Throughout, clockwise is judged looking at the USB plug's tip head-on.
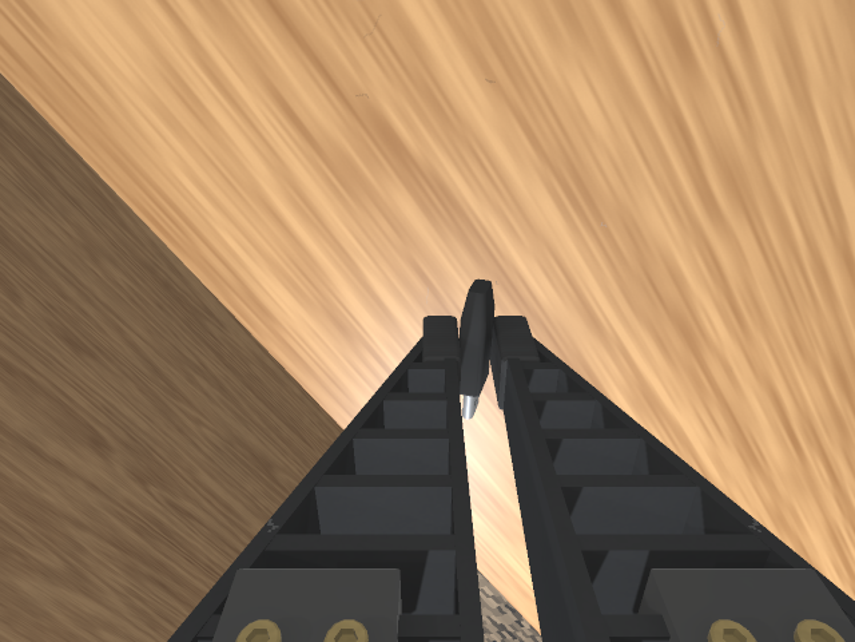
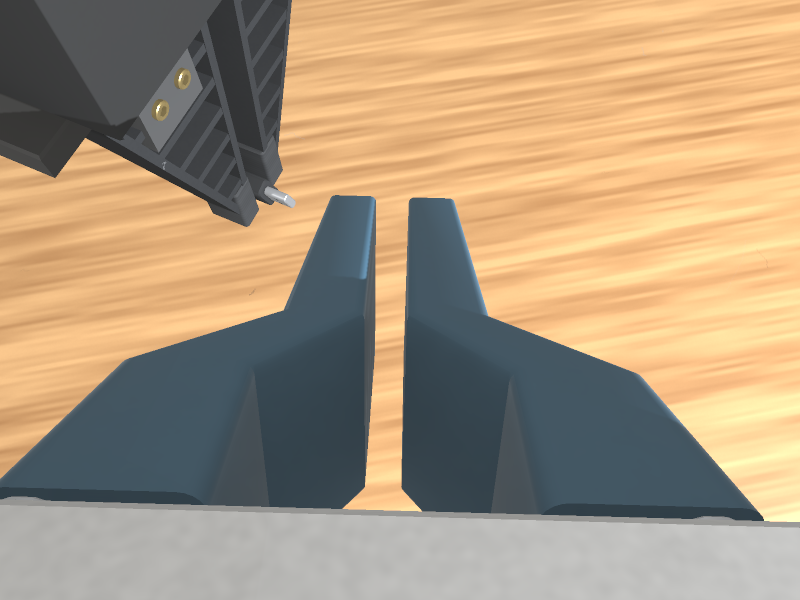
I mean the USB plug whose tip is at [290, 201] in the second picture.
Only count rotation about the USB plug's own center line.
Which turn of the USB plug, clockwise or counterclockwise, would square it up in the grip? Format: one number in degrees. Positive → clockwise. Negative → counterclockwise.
17
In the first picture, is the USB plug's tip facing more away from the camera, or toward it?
away
